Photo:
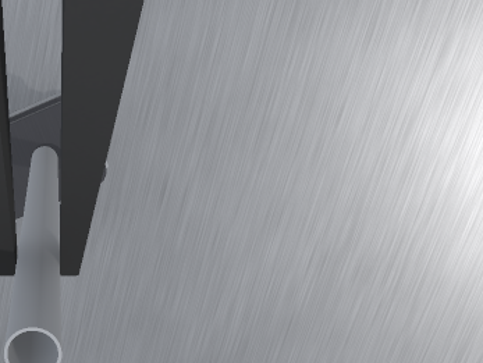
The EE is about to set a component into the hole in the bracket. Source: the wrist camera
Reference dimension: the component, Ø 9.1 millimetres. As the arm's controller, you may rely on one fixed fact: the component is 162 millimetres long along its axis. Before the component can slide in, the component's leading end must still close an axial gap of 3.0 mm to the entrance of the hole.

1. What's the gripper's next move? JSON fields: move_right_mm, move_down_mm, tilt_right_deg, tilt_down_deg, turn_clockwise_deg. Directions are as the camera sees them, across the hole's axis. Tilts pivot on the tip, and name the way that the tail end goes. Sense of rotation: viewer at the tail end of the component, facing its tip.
{"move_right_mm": 0.9, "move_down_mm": 0.7, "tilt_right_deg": 0, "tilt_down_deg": -3, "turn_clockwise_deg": 0}
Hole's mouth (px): (47, 160)
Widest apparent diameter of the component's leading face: 26 px
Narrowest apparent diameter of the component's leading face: 26 px
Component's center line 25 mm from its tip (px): (43, 174)
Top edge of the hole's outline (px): (47, 142)
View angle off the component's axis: 11 deg
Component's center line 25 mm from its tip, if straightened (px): (43, 170)
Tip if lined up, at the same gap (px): (47, 161)
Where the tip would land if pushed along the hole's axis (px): (44, 158)
